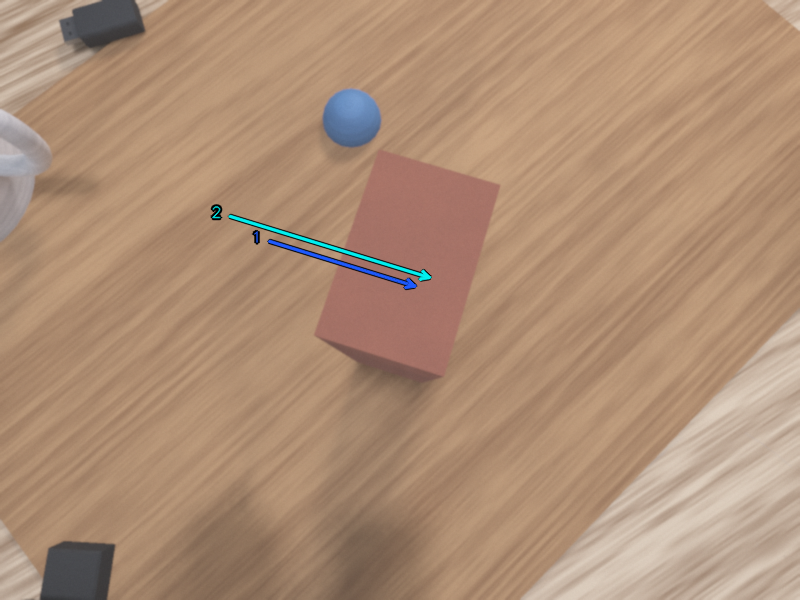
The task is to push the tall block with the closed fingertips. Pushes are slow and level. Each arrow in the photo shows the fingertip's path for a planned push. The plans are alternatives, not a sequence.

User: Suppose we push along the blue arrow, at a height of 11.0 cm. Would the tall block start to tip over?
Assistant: Yes.

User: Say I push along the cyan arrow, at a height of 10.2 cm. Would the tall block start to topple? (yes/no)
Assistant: yes
